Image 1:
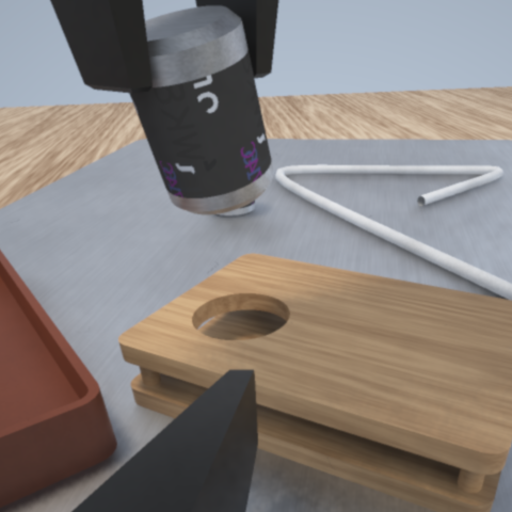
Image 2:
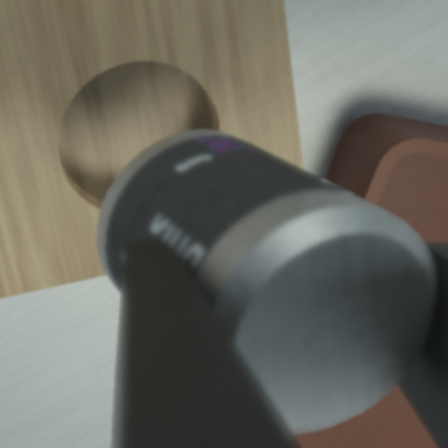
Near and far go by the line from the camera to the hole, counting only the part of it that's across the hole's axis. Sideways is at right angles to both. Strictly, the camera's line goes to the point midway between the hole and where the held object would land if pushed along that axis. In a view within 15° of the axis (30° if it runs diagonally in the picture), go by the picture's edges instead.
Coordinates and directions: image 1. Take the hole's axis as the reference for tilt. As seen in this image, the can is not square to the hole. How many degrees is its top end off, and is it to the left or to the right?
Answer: 10.1 degrees, to the left

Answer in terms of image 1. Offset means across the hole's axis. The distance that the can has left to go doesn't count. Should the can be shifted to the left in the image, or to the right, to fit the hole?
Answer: It should be shifted to the right.

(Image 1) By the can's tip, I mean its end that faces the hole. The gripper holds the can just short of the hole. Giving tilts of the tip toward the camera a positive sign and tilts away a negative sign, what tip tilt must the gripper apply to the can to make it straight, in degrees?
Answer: +10.2°
